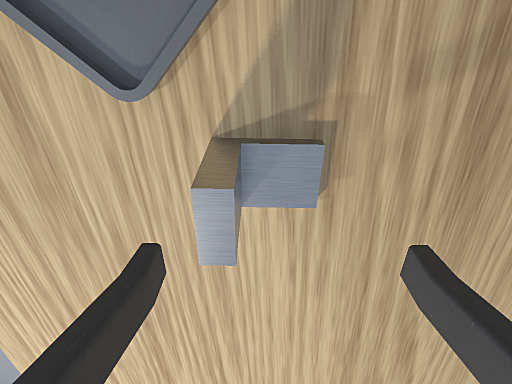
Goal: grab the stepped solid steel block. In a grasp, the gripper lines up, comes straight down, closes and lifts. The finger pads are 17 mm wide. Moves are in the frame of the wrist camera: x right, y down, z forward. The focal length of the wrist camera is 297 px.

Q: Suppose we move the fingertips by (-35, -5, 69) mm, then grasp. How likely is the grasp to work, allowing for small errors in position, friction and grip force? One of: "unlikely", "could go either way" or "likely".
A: likely

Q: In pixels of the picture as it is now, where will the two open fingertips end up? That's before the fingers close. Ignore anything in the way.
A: (142, 226) and (292, 227)

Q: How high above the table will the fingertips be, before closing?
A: 55 mm

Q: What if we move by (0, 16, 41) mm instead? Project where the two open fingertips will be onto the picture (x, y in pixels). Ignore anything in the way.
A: (188, 271) and (365, 272)

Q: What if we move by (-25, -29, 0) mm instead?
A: (99, 186) and (339, 187)

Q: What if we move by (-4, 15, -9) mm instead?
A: (144, 307) and (404, 309)

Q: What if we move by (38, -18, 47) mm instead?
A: (259, 208) and (431, 209)

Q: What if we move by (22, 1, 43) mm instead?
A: (228, 243) and (404, 245)

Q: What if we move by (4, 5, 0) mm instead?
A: (173, 271) and (414, 273)
